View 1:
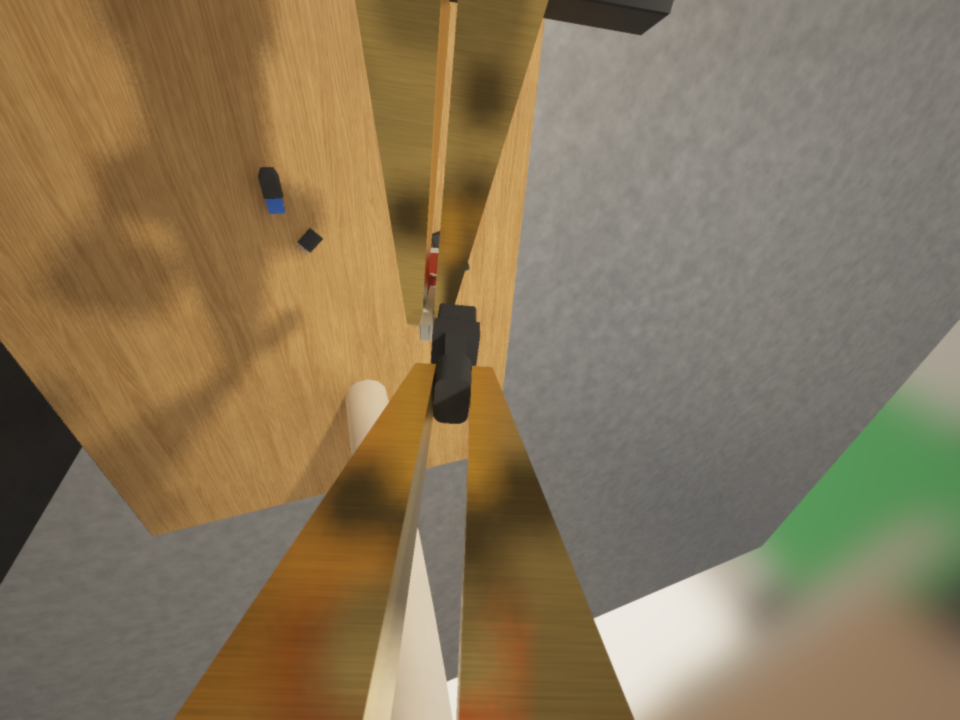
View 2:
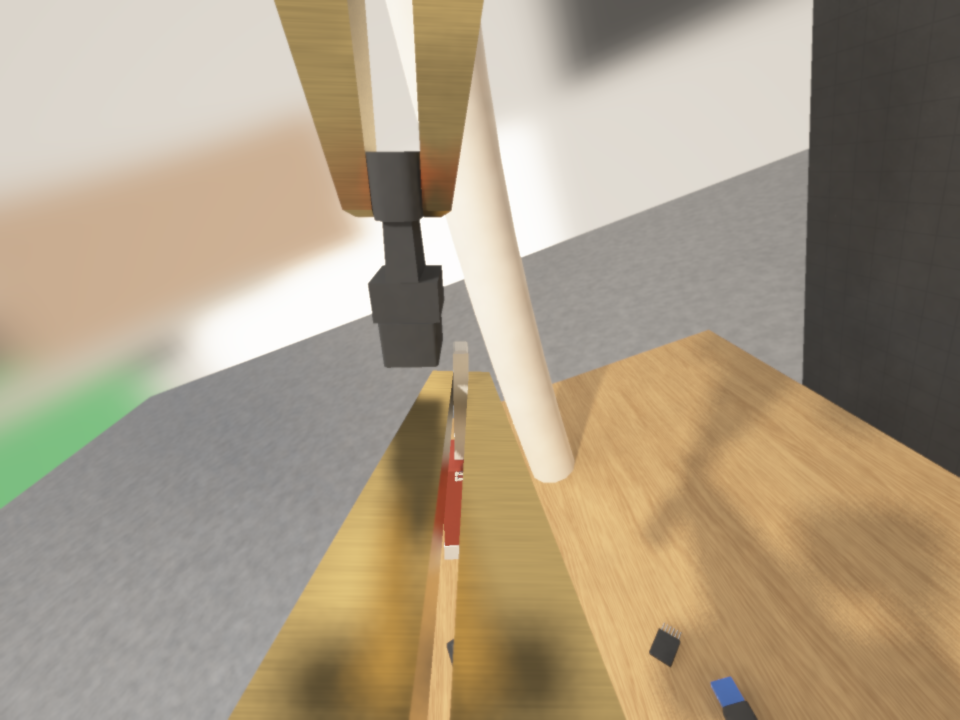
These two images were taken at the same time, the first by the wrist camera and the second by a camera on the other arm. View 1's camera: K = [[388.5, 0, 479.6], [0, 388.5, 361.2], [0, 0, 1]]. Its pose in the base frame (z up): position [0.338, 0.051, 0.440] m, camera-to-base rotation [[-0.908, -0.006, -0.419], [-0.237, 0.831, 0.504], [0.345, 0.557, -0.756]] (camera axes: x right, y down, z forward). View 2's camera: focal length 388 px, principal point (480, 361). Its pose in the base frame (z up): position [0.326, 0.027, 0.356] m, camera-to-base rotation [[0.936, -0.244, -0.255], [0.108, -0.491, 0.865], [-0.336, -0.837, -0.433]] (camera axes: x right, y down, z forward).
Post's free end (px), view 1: (424, 333)
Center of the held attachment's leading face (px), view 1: (456, 324)
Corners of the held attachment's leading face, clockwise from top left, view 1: (439, 302), (476, 306), (471, 345), (436, 342)
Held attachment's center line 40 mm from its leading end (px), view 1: (452, 389)
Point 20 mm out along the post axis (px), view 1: (417, 363)
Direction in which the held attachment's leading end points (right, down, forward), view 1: [-0.03, -0.54, 0.84]
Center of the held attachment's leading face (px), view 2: (415, 352)
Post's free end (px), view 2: (460, 345)
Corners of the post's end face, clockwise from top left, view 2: (454, 341), (465, 341), (466, 350), (455, 350)
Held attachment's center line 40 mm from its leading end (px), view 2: (398, 183)
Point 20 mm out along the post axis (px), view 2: (459, 273)
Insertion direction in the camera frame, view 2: [-0.02, 0.89, 0.45]
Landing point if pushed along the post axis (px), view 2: (415, 354)
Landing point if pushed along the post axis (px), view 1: (456, 324)
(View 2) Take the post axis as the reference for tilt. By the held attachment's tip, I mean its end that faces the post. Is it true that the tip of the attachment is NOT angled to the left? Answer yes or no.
yes
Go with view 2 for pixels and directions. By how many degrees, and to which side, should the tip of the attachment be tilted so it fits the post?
2° to the left
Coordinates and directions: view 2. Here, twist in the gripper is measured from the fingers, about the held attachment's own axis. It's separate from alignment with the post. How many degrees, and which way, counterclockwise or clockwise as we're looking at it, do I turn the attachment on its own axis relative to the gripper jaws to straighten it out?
3 degrees counterclockwise
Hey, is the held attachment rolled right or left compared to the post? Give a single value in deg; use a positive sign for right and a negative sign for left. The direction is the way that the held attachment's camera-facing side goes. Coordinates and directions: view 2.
-3
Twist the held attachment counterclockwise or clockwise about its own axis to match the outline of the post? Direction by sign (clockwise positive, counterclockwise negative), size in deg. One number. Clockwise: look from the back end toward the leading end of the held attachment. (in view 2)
-3
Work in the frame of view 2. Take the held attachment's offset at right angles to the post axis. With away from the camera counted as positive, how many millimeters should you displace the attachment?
4.4 mm
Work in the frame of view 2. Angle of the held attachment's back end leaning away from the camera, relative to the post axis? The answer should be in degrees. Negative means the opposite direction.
-1
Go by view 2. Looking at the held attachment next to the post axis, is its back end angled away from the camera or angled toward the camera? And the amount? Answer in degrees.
Toward, 1°
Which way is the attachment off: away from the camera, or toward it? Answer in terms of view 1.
toward
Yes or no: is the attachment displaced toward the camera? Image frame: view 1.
Yes
